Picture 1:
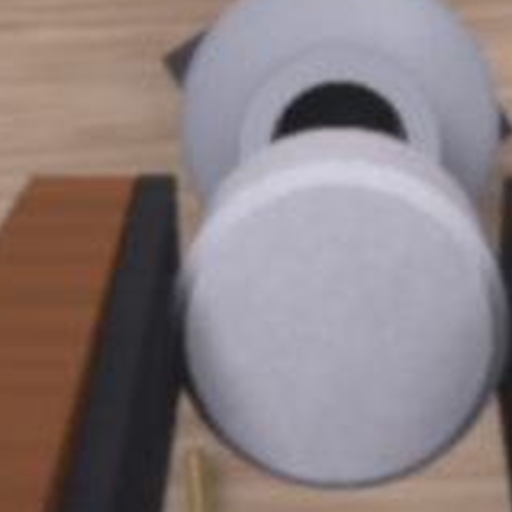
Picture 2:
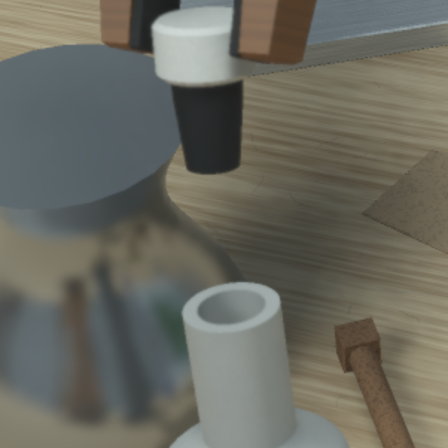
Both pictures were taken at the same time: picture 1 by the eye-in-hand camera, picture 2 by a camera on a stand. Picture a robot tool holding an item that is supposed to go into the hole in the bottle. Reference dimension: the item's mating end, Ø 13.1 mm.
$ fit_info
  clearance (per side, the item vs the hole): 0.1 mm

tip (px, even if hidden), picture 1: (339, 201)
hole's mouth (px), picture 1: (339, 151)
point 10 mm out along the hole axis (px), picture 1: (339, 161)
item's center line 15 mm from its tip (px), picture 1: (339, 261)
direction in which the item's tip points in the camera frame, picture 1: [0.01, -0.10, 0.99]
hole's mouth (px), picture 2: (231, 306)
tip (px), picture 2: (213, 165)
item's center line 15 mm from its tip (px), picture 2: (207, 88)
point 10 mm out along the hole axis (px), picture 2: (224, 261)
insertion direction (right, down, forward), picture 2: [0.11, 0.89, 0.44]
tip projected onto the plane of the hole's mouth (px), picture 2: (234, 304)
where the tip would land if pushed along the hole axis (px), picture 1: (339, 162)
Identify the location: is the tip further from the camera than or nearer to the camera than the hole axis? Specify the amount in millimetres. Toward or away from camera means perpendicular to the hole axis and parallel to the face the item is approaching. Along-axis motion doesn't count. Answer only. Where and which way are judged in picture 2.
0.9 mm further
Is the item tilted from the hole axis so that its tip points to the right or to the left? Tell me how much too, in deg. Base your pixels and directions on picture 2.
4° left
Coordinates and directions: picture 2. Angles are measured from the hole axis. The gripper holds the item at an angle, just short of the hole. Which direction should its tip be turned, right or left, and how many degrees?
Right, 4 degrees
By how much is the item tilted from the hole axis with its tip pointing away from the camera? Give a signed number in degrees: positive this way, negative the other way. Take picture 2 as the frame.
-6
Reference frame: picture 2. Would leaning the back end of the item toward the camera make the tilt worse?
No
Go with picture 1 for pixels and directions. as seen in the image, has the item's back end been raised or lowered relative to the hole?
it's been lowered.
